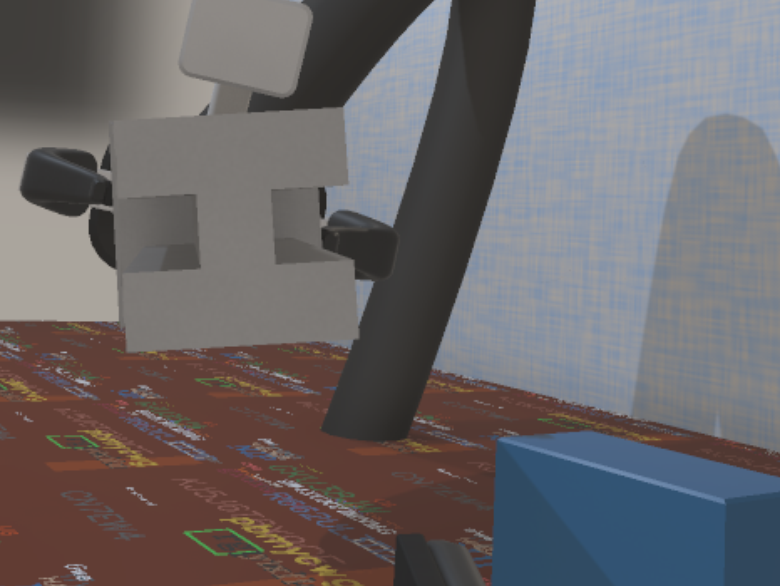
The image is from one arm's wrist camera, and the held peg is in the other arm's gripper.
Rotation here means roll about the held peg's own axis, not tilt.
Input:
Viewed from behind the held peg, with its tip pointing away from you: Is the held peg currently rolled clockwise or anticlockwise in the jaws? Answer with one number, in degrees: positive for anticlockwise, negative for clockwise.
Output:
-16
